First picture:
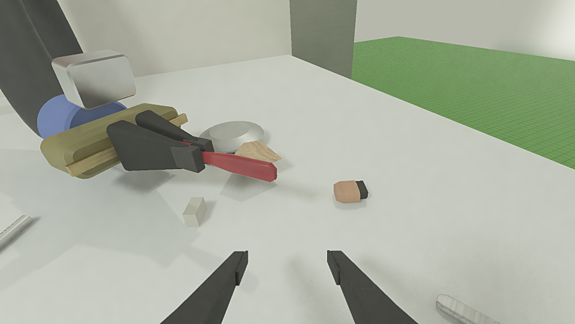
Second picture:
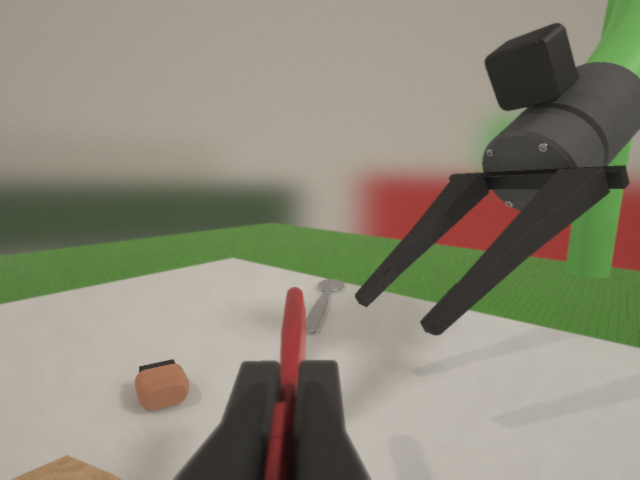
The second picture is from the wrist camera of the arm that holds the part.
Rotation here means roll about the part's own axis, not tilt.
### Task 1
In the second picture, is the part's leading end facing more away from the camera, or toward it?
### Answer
Away
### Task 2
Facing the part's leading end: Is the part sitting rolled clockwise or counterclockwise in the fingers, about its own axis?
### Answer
Clockwise
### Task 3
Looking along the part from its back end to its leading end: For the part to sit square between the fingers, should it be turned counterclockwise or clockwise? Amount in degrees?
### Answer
Clockwise, 7°
